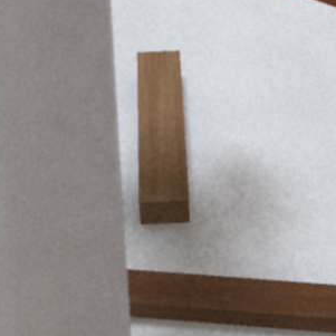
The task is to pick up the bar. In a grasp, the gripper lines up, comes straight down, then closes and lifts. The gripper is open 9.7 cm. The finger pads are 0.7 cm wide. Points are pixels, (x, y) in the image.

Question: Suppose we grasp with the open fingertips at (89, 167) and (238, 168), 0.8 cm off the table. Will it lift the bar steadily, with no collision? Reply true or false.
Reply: true
